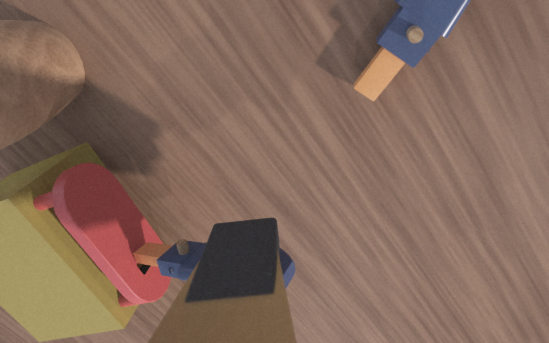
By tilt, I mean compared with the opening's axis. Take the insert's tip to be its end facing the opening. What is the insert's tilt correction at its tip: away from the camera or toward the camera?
The tip needs 4° toward the camera.
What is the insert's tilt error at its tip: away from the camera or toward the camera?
The tip is off by 4° away from the camera.
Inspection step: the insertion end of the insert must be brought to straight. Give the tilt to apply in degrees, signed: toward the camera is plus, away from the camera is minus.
4°
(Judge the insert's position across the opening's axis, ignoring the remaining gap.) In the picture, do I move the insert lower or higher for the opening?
Move it lower in the picture.
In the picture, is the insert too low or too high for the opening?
It's too high in the picture.
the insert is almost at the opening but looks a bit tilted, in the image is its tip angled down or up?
its tip is angled up.
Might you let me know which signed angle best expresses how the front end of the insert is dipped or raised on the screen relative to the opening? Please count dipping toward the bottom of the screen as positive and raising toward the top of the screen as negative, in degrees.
-17°
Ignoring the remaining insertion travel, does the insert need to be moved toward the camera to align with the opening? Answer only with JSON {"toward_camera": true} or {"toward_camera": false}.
{"toward_camera": false}
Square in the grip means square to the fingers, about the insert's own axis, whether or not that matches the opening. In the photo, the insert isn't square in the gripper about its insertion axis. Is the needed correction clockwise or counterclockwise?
Clockwise
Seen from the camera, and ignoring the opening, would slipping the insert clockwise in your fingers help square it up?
Yes
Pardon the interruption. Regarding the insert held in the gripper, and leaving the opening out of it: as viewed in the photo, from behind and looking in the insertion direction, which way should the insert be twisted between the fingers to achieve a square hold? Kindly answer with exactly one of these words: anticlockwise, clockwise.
clockwise
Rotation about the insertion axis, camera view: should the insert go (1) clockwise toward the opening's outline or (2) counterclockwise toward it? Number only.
2
